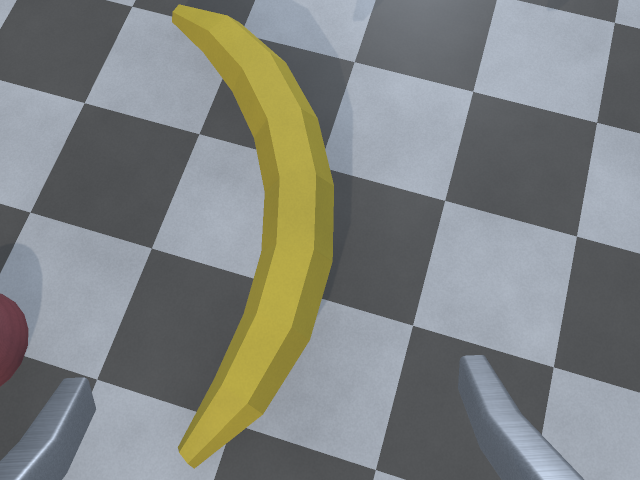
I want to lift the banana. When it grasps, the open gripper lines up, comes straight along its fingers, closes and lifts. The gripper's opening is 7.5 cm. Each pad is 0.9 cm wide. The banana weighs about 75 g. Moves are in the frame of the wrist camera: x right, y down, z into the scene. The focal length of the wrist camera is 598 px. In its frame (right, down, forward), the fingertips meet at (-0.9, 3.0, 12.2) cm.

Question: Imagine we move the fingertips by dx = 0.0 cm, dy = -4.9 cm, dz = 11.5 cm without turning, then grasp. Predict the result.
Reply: It's held firmly, and lifts cleanly.
